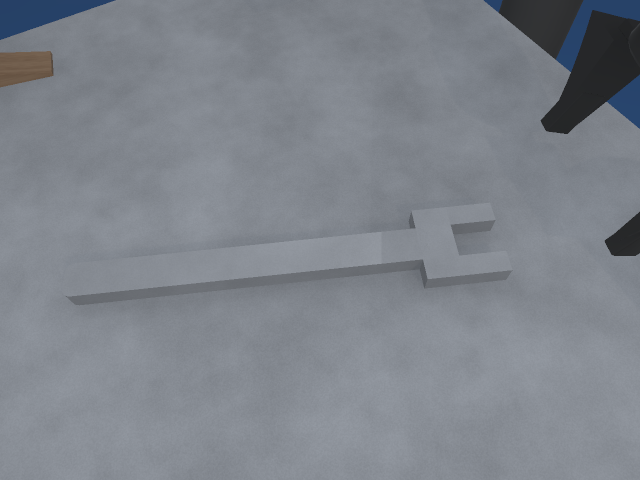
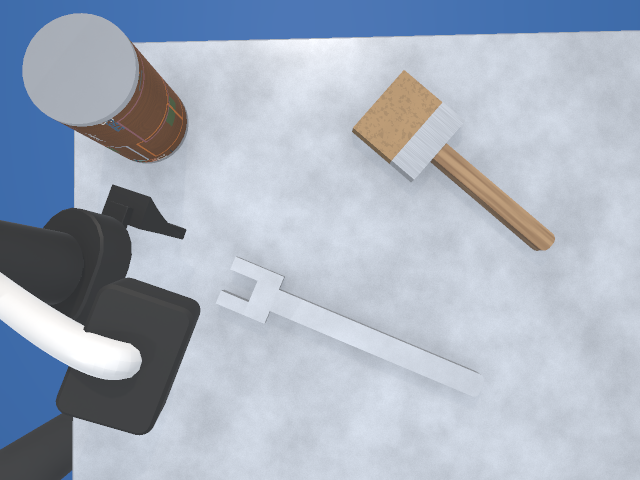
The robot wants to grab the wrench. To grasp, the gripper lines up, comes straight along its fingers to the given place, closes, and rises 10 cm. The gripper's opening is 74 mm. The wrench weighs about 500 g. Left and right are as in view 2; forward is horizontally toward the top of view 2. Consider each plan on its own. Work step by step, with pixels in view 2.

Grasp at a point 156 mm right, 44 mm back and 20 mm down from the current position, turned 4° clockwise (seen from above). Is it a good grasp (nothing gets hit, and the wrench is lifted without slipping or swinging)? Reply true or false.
Open fingertips: (330, 368) and (363, 290)
Their height above the table: 7 mm
Way in: clear.
The fingers overlap it by 7 mm from their tips.
Width at the pads: 19 mm
Once gripped, the pads press on it head-on.
Weight: about 500 g
Center of mass: (340, 327)
The pads can hold that.
Answer: true

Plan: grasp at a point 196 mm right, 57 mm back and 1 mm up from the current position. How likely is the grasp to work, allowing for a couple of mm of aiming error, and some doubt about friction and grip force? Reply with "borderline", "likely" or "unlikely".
Open fingertips: (382, 391) and (410, 305)
Their height above the table: 28 mm
Way in: clear.
Between the pads: nothing. They close 15 mm short of it.
Answer: unlikely

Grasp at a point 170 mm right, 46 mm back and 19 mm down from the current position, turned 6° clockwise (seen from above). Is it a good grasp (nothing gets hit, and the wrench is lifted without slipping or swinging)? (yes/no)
Open fingertips: (344, 370) and (379, 292)
Their height above the table: 8 mm
Way in: clear.
The fingers overlap it by 6 mm from their tips.
Width at the pads: 20 mm
Once gripped, the pads press on it head-on.
Weight: about 500 g
Center of mass: (340, 327)
The pads can hold that.
Answer: yes

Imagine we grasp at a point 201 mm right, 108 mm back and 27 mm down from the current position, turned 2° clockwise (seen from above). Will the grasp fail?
Open fingertips: (382, 440) and (412, 361)
Their height above the table: 0 mm
Way in: a finger hits the wrench at (404, 350).
Answer: Yes.

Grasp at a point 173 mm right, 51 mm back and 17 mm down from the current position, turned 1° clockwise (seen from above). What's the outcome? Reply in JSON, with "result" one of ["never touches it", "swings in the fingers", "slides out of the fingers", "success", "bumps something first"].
Open fingertips: (351, 377) and (380, 296)
Their height above the table: 10 mm
Way in: clear.
The fingers overlap it by 5 mm from their tips.
Width at the pads: 20 mm
Once gripped, the pads press on it about 5° from head-on.
Weight: about 500 g
Center of mass: (340, 327)
The pads can hold that.
Answer: {"result": "success"}
